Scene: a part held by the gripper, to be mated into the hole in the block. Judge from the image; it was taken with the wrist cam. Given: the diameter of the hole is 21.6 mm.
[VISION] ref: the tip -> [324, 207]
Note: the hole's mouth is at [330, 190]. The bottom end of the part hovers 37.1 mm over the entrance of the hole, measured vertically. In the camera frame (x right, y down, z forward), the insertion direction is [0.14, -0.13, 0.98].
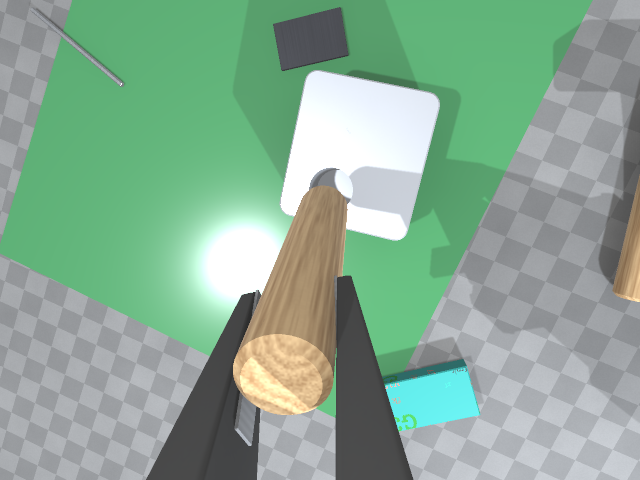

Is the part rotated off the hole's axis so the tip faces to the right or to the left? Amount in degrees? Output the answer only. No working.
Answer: Left, 3°

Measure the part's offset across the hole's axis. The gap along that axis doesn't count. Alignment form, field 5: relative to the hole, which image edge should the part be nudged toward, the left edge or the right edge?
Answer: Left edge

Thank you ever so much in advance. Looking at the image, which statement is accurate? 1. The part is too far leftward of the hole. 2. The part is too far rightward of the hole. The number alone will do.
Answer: 2

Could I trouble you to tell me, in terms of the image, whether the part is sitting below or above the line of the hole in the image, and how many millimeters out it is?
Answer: Below, 6.5 mm

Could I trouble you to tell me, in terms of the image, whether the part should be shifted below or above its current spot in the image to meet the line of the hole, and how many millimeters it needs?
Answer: Above, 6.5 mm

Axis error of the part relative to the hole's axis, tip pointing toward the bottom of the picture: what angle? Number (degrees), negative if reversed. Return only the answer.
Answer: -16

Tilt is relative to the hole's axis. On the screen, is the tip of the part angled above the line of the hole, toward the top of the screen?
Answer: Yes
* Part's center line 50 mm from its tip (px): [310, 262]
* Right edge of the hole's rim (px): [352, 190]
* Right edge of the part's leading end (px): [343, 207]
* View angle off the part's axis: 19°
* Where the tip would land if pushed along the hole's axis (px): [334, 203]
